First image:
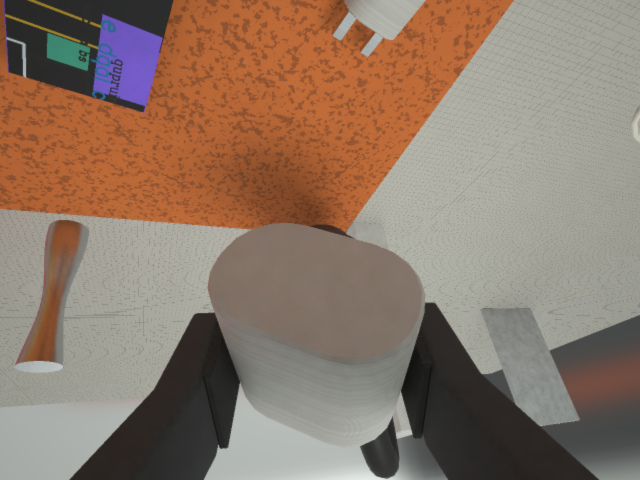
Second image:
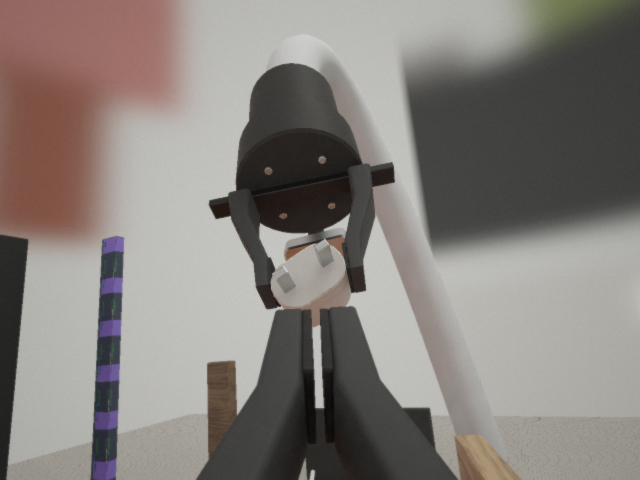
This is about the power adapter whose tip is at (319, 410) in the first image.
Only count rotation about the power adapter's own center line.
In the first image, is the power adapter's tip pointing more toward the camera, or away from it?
away

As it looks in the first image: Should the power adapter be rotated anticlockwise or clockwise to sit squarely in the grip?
anticlockwise

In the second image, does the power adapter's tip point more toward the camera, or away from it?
toward
